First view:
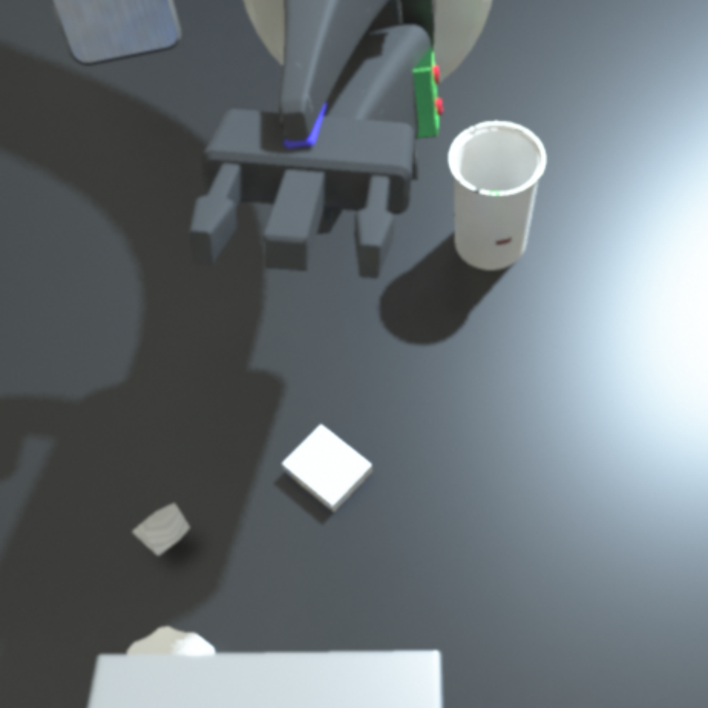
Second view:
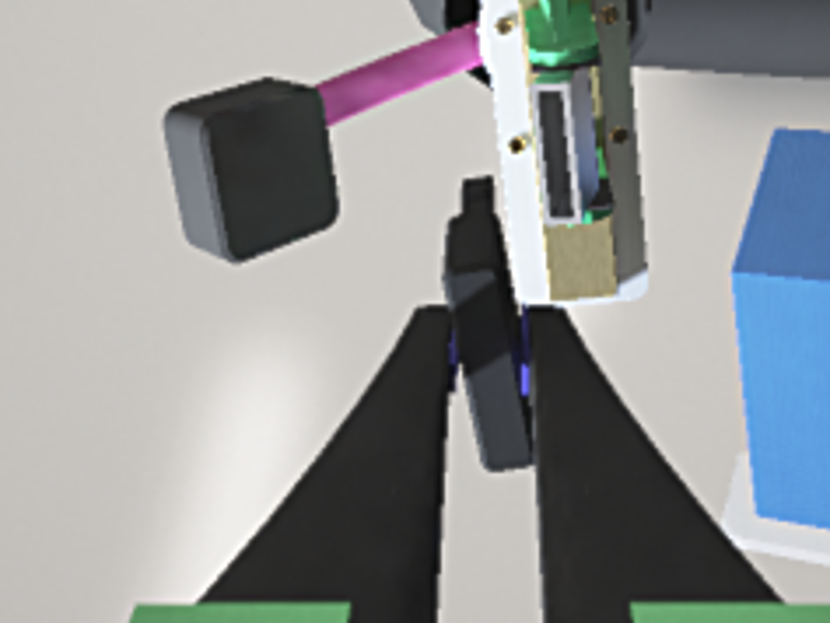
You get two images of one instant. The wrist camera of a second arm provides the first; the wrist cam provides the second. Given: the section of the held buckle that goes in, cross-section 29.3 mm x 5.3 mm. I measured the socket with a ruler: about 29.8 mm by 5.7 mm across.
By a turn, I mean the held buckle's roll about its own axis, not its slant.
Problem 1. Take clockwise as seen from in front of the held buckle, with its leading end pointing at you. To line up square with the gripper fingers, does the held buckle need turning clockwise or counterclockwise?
counterclockwise
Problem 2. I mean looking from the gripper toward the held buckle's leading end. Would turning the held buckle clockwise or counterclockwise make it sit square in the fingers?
clockwise
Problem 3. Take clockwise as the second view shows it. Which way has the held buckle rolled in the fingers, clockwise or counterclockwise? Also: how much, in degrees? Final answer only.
10 degrees counterclockwise
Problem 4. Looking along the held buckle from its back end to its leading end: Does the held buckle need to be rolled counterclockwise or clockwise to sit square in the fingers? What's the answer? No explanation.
clockwise
